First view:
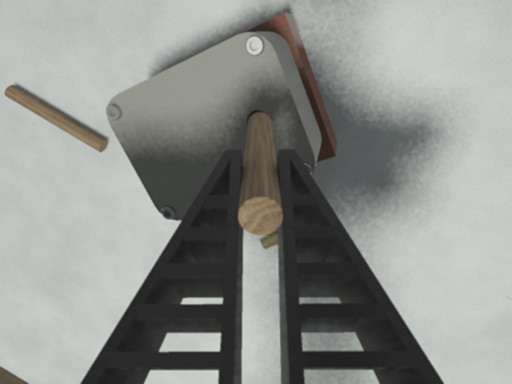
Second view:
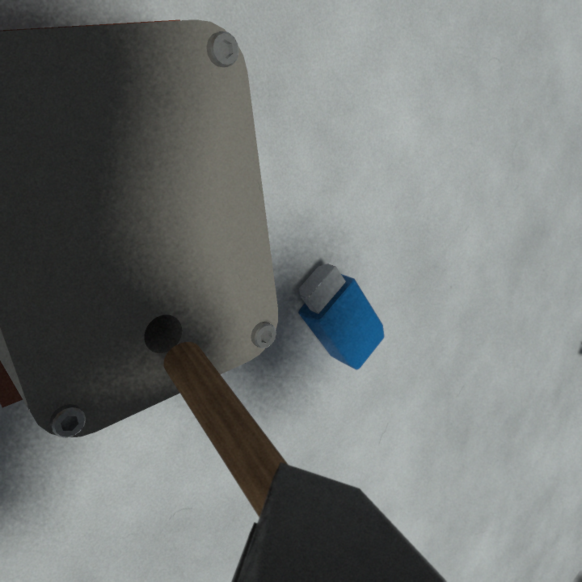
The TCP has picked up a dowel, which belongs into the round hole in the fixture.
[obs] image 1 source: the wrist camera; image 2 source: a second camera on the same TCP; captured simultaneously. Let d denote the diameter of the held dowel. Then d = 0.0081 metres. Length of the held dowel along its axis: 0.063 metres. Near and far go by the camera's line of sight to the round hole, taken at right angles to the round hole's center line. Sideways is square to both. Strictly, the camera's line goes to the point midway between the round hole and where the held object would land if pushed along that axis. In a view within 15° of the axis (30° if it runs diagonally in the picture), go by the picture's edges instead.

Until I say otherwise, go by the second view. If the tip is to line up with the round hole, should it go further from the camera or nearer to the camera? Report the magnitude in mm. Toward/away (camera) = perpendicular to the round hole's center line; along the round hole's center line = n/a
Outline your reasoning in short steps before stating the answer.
The second view: tip at (182, 358), round hole at (163, 334)
The first view: tip at (259, 124), round hole at (257, 121)
Let g be the gap along the axis, d the offset away from the second view's camera, and s the offset downward in the second view
s ≈ 1.7 mm
In the second view it looks 6.1 mm out along the axis: 0.52 g + 0.85 d - 0.01 s = 6.1
In the first view it looks 0.0 mm out along the axis: 0.32 g - 0.92 d - 0.2 s = 0.0
Solving: g = 7.9 mm, d = 2.4 mm
Answer: nearer, 2.4 mm

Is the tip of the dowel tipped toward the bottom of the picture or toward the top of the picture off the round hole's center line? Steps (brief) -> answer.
Tip at (182, 358)
30 mm back along its center line: (253, 461)
If it were straight, that would be at (268, 423)
The difference has a component of 39.2 px toward the bottom of the picture
At about 6.43 px/mm, that's 39.2 / 6.43 = 6.1 mm
Its rear end leans asin(6.1 / 30) = 12° that way, so its tip points toward the top of the picture
Answer: up

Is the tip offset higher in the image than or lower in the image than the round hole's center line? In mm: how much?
lower, 1.7 mm
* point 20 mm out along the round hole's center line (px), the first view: (242, 136)
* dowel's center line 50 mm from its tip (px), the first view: (260, 186)
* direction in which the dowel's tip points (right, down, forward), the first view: [0.00, -0.44, 0.90]
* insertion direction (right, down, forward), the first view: [0.23, -0.41, 0.88]
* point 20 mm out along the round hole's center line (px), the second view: (210, 368)
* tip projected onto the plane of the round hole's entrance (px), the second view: (166, 346)
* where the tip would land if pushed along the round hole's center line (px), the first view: (264, 118)
